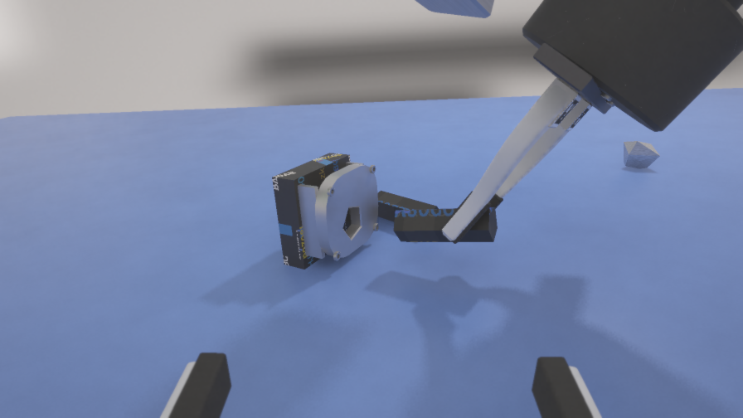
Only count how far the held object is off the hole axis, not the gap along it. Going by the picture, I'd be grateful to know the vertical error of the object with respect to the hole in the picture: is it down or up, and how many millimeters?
Up, 3 mm

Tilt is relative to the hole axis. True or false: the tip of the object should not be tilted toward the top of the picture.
False

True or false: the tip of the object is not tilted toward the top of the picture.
True
